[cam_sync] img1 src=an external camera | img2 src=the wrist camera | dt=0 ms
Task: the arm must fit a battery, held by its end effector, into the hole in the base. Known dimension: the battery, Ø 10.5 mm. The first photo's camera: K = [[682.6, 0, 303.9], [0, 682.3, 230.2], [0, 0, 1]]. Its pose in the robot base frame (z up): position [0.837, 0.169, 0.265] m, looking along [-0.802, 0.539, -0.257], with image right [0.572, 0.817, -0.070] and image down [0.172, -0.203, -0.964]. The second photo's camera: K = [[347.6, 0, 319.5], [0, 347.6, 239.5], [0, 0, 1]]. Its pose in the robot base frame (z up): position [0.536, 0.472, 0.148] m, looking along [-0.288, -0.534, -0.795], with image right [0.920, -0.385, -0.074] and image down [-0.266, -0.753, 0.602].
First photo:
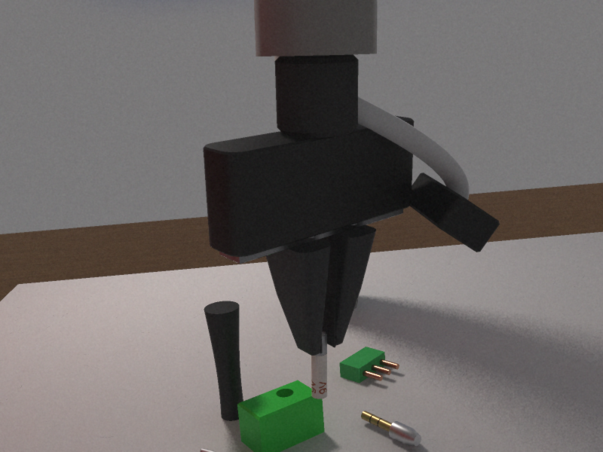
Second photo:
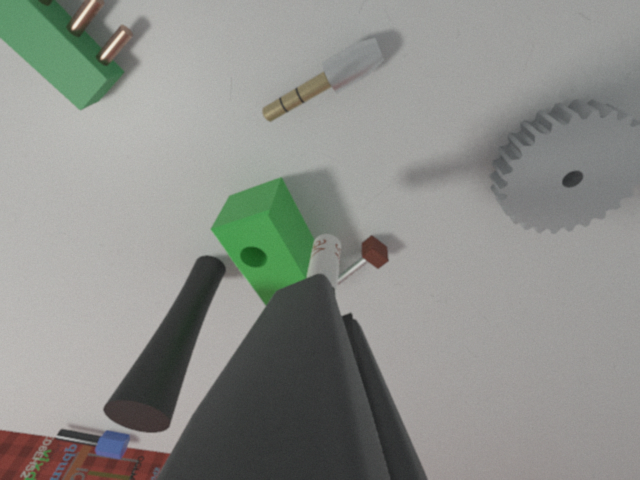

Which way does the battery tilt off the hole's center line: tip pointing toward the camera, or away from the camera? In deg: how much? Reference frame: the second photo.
away, 3.1 degrees
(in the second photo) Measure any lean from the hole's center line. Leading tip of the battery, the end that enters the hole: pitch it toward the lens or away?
Toward the lens
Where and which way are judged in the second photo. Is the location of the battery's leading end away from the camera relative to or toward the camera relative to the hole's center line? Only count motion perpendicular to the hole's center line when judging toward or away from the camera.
toward
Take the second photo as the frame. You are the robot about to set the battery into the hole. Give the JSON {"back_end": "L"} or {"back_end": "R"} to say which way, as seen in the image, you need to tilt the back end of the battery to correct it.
{"back_end": "R"}
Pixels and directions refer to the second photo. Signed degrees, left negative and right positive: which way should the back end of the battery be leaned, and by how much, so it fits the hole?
+2.3°
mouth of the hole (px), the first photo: [284, 392]
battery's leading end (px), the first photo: [319, 395]
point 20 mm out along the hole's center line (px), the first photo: [282, 367]
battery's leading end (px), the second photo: [327, 245]
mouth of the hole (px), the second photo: [253, 257]
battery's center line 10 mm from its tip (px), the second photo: [325, 260]
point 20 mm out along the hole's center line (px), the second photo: [242, 289]
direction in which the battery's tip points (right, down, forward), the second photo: [0.10, -0.55, 0.83]
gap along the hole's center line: 1.17 cm
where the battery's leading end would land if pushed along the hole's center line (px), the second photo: [328, 227]
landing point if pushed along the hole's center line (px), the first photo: [320, 411]
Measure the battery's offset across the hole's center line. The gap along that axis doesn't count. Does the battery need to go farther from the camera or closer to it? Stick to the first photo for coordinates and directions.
Farther from the camera, by 29.9 mm.
